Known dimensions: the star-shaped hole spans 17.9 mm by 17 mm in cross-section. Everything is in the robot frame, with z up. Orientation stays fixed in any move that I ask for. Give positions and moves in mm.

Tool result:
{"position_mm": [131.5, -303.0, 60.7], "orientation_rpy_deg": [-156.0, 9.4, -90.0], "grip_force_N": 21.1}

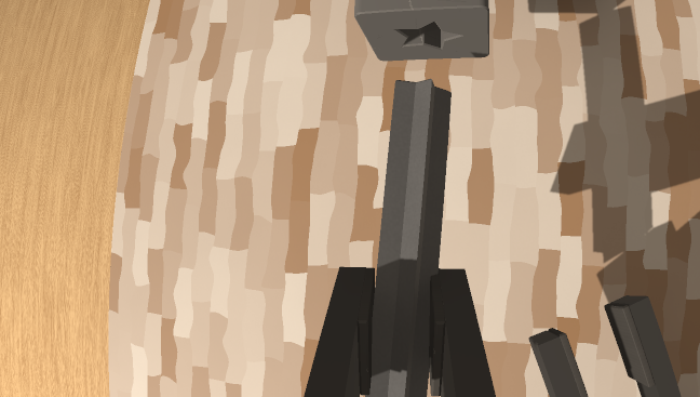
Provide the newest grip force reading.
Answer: 21.1 N
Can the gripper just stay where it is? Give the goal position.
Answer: [131.5, -303.0, 60.7]
